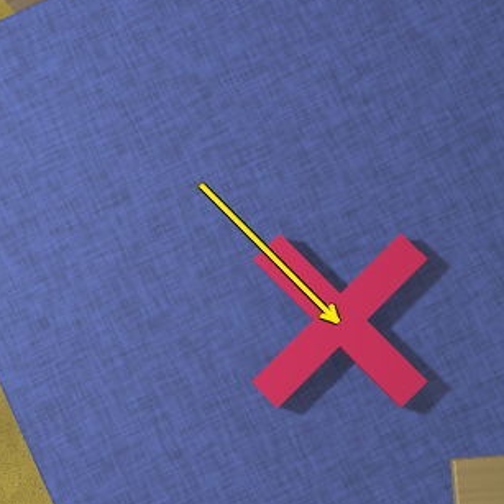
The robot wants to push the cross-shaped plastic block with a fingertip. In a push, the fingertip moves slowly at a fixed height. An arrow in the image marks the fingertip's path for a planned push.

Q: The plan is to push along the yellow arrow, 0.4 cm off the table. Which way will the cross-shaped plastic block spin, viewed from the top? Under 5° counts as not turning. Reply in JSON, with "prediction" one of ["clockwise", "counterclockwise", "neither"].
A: {"prediction": "neither"}
